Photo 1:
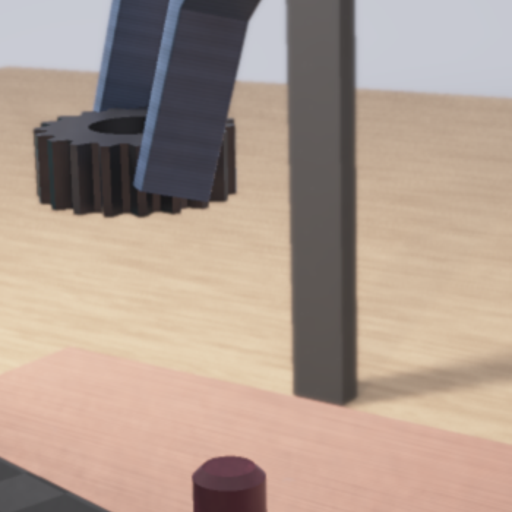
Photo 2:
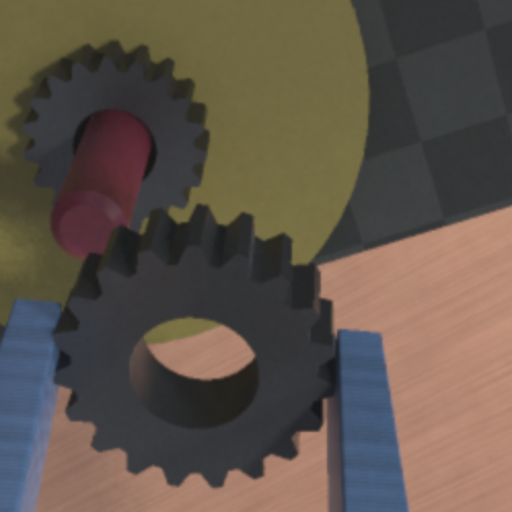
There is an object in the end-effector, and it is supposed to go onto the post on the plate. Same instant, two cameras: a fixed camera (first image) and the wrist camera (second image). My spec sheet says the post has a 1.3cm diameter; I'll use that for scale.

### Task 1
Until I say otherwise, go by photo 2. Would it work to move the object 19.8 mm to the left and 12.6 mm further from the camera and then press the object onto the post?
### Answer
Yes. It's already straight, so go ahead.
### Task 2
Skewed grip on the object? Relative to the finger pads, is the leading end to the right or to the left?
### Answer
Right
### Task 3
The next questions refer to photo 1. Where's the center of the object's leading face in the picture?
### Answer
[136, 192]
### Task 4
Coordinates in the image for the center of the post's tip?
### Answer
[228, 466]
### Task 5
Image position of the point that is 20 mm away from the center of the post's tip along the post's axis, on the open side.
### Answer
[225, 357]
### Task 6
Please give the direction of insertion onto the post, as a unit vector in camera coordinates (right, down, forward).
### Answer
[0.05, 0.96, 0.28]
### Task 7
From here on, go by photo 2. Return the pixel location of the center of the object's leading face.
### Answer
[202, 327]
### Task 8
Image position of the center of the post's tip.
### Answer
[87, 231]
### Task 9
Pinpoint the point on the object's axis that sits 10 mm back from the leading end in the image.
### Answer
[196, 365]
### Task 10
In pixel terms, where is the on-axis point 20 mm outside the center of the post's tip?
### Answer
[68, 285]
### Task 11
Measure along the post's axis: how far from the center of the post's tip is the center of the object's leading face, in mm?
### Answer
45.3 mm
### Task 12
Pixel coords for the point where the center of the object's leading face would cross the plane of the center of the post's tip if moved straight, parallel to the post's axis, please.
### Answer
[219, 194]
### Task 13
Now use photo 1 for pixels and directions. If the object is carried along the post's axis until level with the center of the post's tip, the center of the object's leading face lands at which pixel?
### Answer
[148, 429]
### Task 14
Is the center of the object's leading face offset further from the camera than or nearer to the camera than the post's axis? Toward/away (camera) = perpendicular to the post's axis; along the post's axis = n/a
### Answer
Further
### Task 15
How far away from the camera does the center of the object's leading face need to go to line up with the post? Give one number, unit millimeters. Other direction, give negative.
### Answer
-18.7
